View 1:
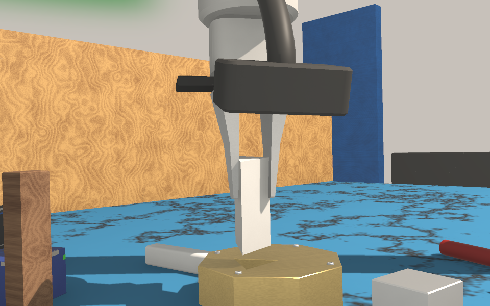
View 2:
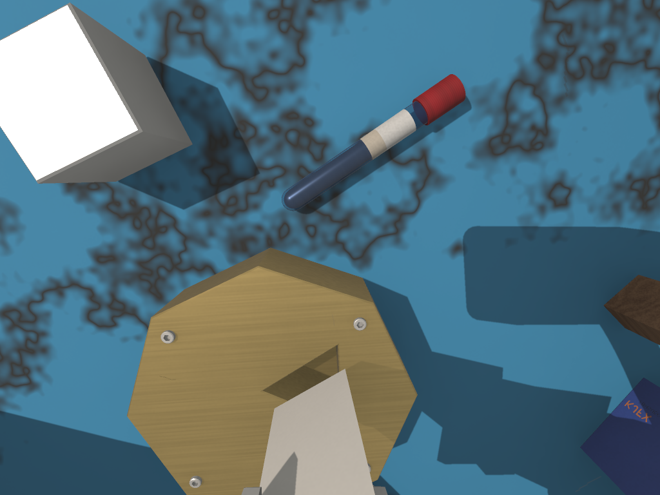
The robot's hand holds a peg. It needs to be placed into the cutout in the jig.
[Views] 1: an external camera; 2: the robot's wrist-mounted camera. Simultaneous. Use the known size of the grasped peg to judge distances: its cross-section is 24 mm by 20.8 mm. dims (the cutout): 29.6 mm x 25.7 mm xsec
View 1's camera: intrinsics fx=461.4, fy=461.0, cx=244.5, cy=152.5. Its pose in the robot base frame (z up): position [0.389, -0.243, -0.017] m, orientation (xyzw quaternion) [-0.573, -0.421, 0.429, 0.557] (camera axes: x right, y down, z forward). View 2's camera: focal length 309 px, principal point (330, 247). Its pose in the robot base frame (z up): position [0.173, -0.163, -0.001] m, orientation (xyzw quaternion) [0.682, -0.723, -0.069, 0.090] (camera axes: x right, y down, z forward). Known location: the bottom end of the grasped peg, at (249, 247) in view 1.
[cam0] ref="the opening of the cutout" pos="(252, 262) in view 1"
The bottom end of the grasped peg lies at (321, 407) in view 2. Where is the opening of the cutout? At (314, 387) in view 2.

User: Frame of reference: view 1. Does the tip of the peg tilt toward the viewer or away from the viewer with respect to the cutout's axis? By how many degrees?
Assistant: 8° away

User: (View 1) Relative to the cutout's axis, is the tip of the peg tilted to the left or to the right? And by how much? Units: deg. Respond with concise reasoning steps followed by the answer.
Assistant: Tip at (249, 247)
50 mm back along its center line: (248, 170)
If it were straight, that would be at (247, 169)
The difference has a component of 0.3 px to the right
At about 1.58 px/mm, that's 0.3 / 1.58 = 0.2 mm
Its back end leans asin(0.2 / 50) = 0° that way
Answer: 0°

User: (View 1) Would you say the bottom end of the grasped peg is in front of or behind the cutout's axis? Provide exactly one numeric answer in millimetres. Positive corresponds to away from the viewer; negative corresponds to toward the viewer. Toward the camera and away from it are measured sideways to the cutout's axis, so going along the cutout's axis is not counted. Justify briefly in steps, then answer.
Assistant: View 1: tip at (249, 247), cutout at (252, 262)
View 2: tip at (321, 407), cutout at (314, 387)
Let g be the gap along the axis, d the offset away from view 1's camera, and s the offset to the right in view 1
s ≈ -2.0 mm
In view 1 it looks 9.4 mm out along the axis: 0.97 g + 0.24 d = 9.4
In view 2 it looks 5.4 mm out along the axis: 0.61 g + 0.78 d - 0.16 s = 5.4
Solving: g = 10.0 mm, d = -1.3 mm
Answer: -1.3

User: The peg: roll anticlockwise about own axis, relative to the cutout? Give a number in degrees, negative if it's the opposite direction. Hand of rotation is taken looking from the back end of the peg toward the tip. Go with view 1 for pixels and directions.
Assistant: -5

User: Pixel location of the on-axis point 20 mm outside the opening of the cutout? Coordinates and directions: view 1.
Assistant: (252, 231)

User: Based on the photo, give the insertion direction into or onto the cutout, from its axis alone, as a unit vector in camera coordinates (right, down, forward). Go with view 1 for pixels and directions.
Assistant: [0.02, 1.00, 0.01]

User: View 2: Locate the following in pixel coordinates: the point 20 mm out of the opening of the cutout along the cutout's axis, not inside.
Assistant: (313, 437)

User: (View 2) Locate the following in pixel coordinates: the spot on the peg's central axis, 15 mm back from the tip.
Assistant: (323, 443)

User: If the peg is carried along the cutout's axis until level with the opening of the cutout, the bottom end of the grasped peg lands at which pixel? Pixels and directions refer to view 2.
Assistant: (320, 385)

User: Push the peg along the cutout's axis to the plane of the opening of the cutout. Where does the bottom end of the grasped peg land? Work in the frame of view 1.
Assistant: (249, 262)

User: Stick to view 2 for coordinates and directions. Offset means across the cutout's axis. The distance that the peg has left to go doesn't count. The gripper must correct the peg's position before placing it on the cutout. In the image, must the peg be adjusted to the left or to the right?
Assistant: To the left

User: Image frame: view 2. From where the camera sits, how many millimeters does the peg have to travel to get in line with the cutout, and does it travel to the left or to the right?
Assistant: 2.2 mm, to the left
